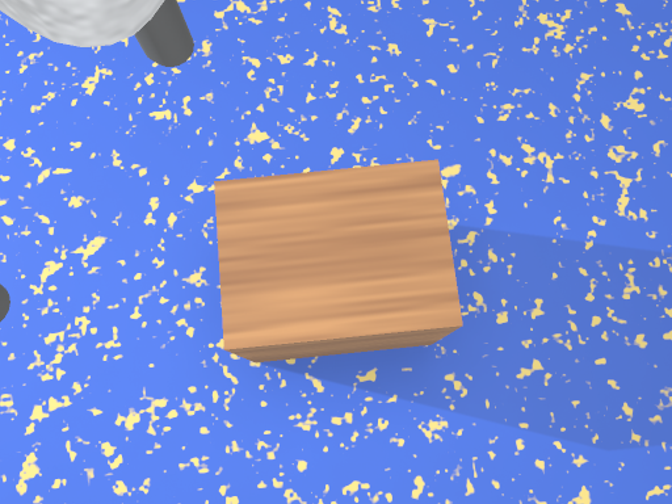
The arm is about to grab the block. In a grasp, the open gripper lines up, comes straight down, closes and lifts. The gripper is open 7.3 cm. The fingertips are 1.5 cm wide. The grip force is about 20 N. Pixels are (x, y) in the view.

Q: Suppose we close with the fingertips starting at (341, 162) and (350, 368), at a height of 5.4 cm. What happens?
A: It's held firmly, and lifts cleanly.
